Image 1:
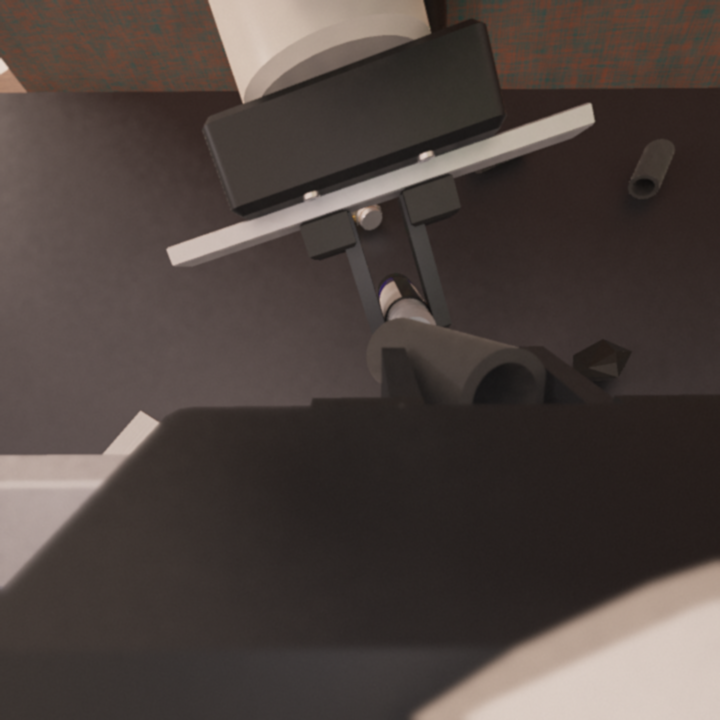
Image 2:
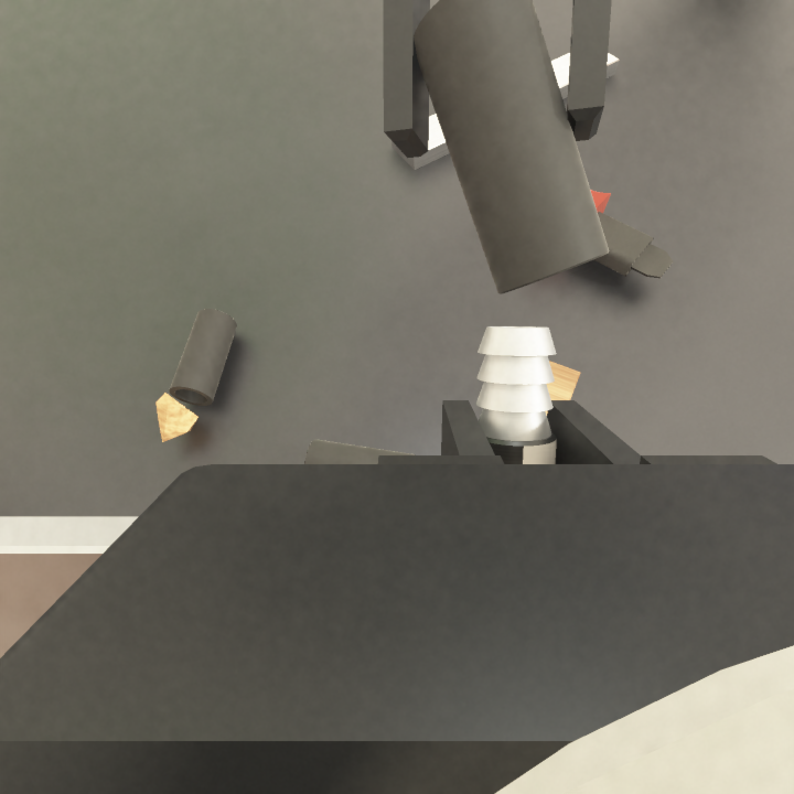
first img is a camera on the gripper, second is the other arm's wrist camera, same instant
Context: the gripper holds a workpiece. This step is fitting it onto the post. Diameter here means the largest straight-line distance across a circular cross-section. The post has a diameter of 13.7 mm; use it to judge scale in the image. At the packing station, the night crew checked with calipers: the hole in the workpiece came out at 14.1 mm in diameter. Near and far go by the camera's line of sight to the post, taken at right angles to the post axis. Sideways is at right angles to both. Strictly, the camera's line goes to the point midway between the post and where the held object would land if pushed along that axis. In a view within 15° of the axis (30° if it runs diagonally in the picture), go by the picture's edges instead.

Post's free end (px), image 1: (415, 334)
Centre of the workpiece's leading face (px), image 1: (399, 353)
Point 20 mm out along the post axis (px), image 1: (425, 357)
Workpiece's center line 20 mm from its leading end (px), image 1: (437, 370)
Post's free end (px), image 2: (517, 327)
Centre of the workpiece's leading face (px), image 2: (551, 274)
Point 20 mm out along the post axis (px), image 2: (522, 208)
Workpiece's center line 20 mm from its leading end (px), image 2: (514, 161)
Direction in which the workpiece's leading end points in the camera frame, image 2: [0.36, 0.92, 0.15]
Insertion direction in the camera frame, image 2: [0.00, 0.98, 0.17]
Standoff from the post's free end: 9.2 mm
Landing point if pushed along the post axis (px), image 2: (548, 327)
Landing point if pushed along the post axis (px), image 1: (396, 343)

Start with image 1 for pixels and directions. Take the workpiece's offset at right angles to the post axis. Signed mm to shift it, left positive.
-5.9 mm

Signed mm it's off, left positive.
5.9 mm

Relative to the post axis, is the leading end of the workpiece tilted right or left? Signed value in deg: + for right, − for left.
-21

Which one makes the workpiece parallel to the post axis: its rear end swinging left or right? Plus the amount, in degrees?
21 deg left
